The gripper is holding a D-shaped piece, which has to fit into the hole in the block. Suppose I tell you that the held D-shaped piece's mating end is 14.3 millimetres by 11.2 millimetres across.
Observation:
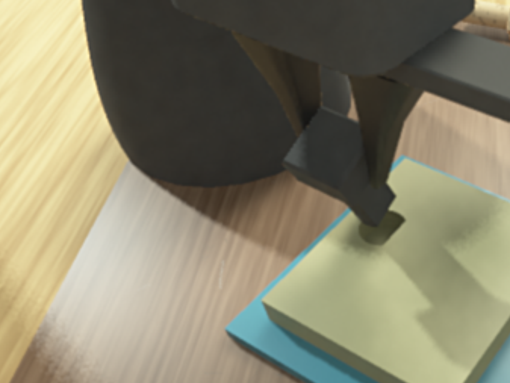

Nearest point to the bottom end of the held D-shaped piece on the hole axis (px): x=380, y=217
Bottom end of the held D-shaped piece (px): x=377, y=206

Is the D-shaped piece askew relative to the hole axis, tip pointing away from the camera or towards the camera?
Away

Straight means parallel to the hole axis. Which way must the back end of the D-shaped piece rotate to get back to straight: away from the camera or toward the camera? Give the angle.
Away from the camera, 16°
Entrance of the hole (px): x=382, y=227
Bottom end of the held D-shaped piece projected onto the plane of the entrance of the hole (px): x=379, y=216

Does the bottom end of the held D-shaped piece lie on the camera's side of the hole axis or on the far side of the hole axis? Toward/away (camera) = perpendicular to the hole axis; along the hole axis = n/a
Far side

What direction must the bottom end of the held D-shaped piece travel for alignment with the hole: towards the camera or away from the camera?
Towards

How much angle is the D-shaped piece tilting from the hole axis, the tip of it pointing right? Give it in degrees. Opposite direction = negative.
+14

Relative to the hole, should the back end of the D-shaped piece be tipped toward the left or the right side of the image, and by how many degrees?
Toward the right side, 14 degrees
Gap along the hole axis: 5 mm
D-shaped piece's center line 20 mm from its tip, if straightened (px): x=368, y=160

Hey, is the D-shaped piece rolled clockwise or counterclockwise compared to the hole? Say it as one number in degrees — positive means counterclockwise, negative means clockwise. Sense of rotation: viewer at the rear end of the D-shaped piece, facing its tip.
0
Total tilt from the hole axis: 21 degrees
